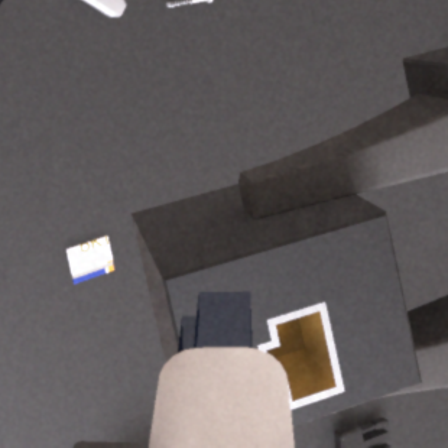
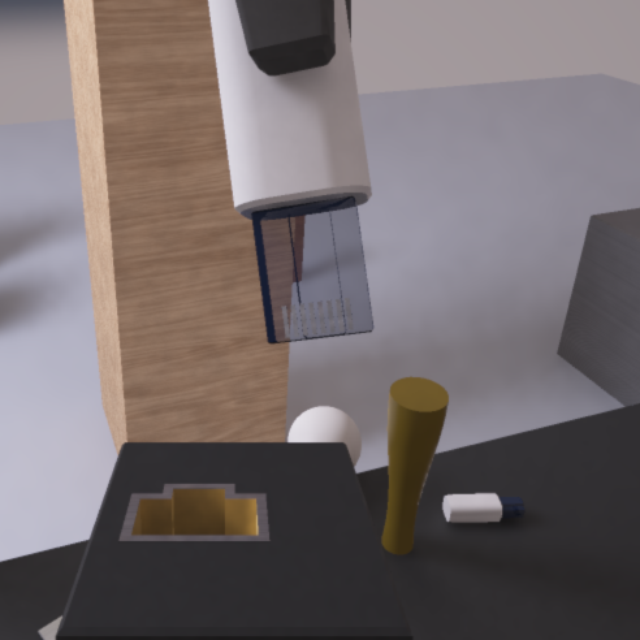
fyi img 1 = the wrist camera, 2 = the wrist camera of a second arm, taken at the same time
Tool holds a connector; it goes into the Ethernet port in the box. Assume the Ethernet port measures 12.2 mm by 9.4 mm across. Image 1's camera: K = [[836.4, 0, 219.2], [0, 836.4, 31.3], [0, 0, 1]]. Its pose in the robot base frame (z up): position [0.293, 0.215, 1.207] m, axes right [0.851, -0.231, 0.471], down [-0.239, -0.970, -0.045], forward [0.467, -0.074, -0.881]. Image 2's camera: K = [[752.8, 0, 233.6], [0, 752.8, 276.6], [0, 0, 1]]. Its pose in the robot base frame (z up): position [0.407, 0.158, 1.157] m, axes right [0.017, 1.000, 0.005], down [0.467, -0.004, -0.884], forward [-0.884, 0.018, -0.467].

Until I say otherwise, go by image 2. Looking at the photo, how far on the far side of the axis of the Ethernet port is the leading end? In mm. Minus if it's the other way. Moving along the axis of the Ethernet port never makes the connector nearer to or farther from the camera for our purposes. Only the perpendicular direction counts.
13.7
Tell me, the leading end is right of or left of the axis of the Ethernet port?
right
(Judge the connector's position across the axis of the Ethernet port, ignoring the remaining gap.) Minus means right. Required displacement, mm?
13.3 mm
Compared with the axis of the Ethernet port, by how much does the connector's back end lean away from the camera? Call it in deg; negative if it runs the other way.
15
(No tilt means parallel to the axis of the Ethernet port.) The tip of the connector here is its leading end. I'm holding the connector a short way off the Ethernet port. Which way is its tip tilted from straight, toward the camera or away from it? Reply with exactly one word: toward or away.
toward
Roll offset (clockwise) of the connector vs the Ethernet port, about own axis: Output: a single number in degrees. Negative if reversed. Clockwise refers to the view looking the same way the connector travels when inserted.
10
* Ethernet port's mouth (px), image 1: (306, 356)
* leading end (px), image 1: (225, 332)
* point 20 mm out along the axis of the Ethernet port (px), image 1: (356, 419)
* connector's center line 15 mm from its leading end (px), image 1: (223, 407)
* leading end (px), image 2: (322, 337)
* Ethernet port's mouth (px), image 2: (196, 516)
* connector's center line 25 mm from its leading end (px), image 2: (293, 122)
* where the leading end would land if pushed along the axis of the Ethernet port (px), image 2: (319, 459)
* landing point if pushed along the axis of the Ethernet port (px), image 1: (202, 293)
